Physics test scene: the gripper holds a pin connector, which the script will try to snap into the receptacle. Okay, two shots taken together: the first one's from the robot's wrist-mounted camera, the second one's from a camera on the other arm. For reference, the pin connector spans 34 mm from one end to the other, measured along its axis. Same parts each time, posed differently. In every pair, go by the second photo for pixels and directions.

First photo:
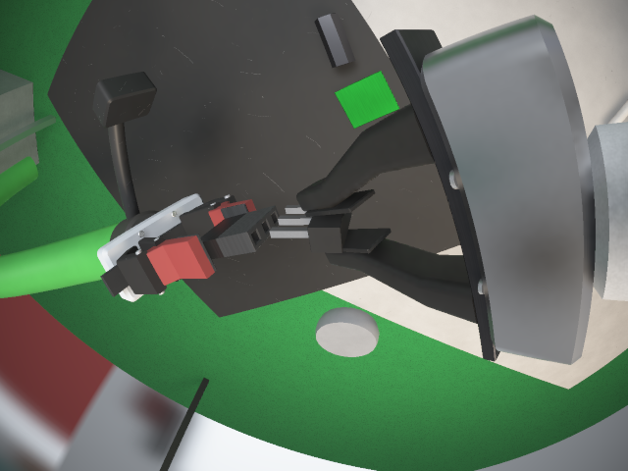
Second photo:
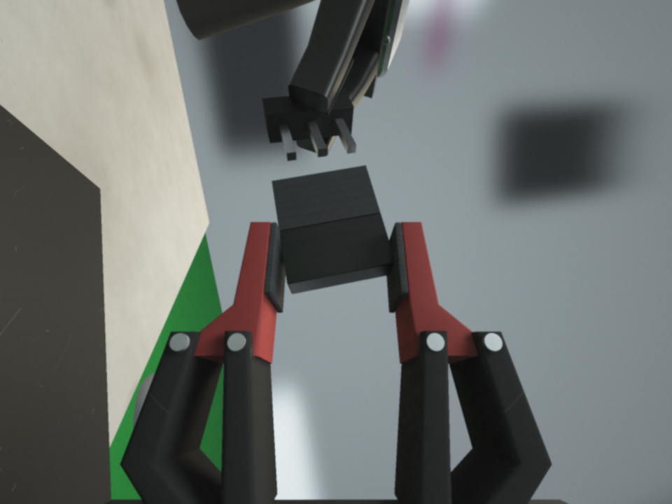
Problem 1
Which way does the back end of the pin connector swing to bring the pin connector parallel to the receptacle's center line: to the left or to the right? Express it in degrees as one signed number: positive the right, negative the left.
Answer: +5
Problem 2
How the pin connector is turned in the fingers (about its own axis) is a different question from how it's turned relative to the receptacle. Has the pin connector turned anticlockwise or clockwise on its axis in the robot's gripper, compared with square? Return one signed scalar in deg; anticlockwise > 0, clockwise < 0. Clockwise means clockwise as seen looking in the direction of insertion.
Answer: +6
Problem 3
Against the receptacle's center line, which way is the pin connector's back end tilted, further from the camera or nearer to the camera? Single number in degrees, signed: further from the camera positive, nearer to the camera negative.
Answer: +12
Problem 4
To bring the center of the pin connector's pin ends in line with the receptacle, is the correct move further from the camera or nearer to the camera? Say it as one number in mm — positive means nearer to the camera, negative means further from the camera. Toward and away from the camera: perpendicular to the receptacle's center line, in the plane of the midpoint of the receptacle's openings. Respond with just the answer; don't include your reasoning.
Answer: -2.6
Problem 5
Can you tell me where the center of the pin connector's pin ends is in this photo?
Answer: (322, 152)
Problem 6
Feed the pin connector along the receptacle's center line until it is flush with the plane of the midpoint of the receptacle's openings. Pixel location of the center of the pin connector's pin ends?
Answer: (327, 175)

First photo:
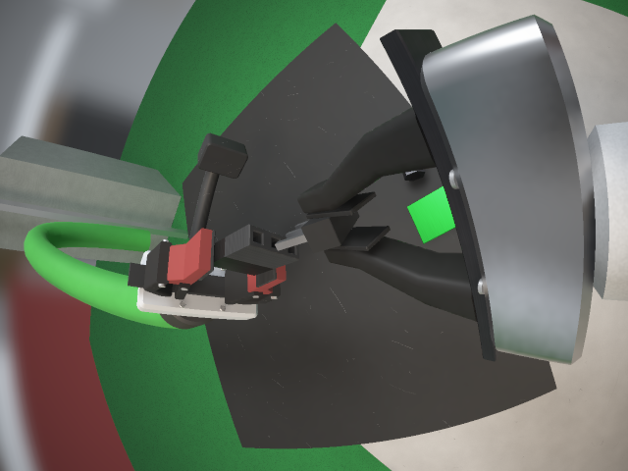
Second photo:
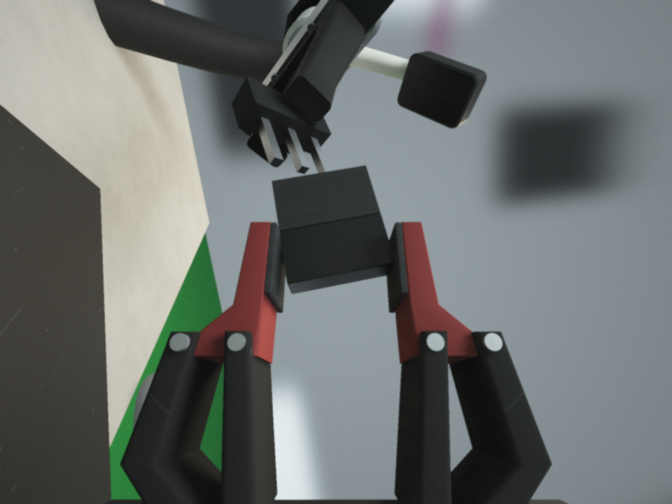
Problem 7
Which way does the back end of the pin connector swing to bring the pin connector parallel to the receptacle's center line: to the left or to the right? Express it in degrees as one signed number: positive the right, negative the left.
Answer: +8
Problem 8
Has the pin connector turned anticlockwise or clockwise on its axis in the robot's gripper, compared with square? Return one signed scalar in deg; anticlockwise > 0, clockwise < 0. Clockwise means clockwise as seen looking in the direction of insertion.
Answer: -5
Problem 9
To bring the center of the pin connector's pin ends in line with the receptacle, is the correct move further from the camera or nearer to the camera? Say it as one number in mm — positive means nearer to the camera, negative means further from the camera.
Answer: -4.2
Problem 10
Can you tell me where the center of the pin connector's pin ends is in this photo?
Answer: (303, 170)
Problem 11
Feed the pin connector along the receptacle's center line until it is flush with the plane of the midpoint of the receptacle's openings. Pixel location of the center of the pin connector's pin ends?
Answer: (304, 177)

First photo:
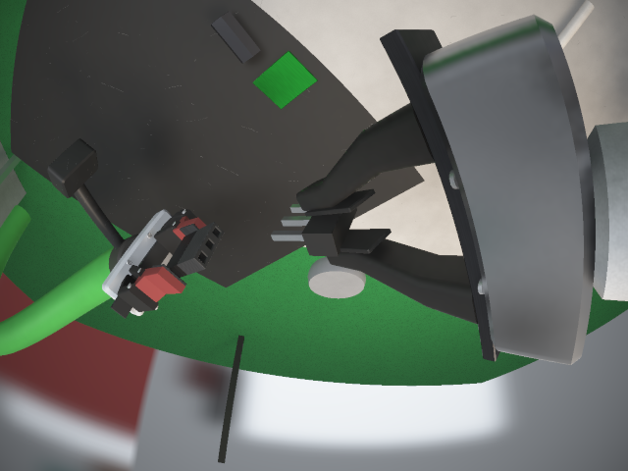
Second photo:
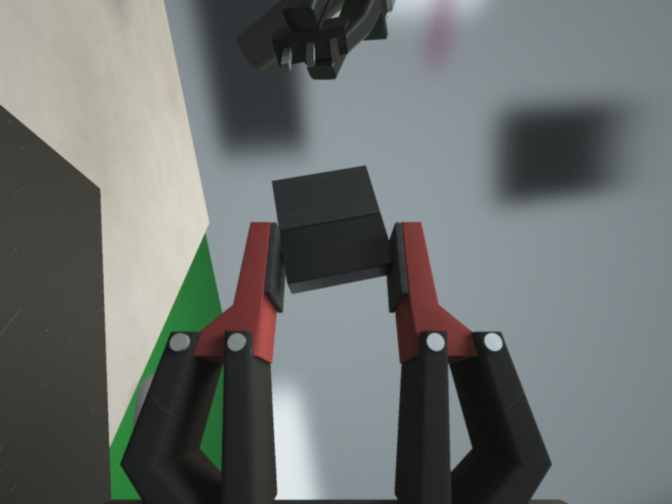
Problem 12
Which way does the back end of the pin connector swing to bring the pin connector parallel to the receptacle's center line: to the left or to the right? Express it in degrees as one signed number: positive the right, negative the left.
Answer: -7
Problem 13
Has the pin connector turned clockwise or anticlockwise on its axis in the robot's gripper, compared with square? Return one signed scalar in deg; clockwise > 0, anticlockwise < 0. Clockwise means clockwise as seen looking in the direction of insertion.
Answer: -10
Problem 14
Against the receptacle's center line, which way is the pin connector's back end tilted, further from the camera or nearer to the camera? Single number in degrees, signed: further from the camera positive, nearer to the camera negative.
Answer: +15
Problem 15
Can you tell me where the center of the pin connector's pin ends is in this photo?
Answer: (310, 63)
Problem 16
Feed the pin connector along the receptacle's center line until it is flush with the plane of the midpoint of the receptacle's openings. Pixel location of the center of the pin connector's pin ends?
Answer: (340, 176)
